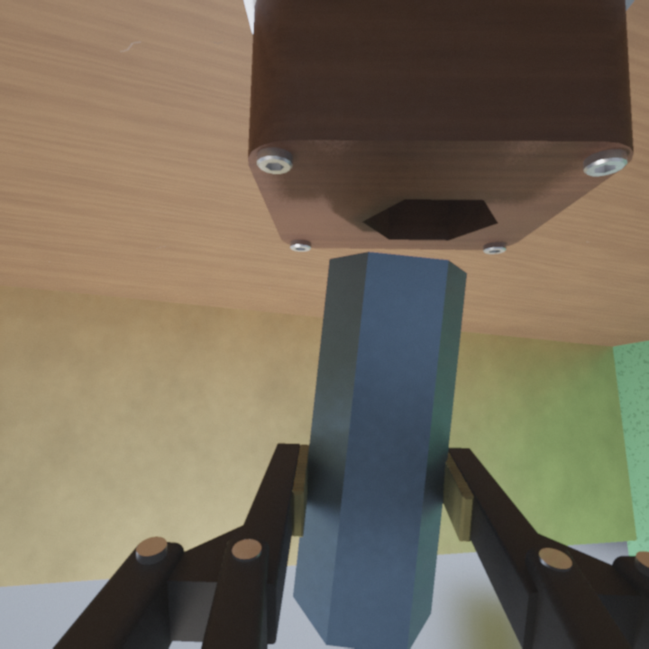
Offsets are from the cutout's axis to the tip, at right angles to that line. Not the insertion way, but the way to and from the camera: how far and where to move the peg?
4 mm farther from the camera
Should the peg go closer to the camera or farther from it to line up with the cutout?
Farther
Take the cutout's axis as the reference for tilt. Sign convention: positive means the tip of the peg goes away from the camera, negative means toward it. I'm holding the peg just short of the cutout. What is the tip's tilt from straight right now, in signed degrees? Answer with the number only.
-4
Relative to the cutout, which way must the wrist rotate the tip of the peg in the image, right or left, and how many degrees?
Left, 6 degrees
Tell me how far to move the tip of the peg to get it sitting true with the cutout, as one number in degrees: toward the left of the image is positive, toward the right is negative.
6°
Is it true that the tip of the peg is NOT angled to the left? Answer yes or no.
yes
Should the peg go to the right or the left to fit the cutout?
It should go to the right.
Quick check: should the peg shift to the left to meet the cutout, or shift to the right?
It should shift to the right.
